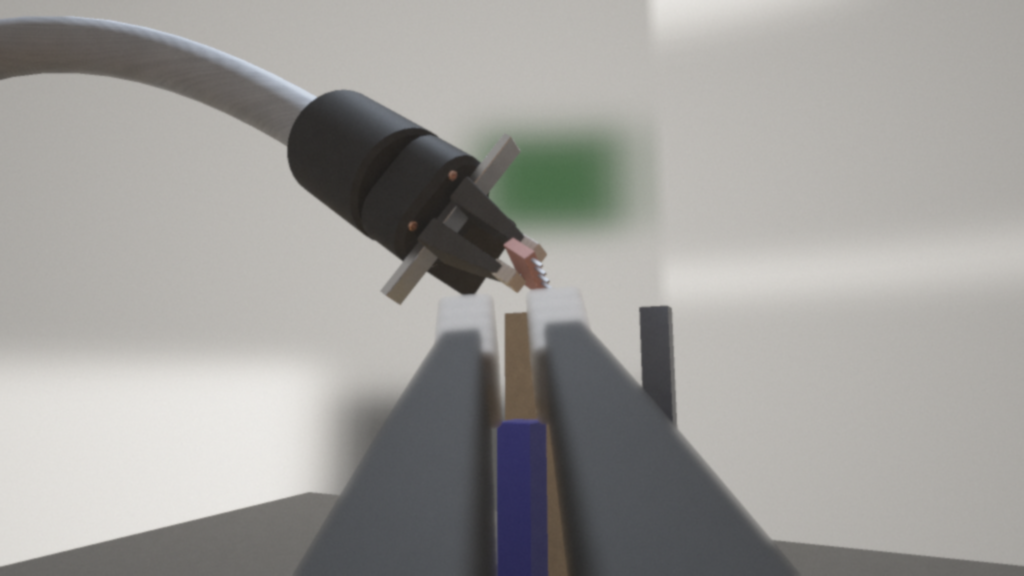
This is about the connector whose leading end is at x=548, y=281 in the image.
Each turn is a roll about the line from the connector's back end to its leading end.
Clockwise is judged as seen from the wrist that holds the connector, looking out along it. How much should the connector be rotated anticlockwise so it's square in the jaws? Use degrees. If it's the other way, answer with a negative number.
-18
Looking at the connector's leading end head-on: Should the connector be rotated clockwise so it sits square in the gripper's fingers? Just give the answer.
no
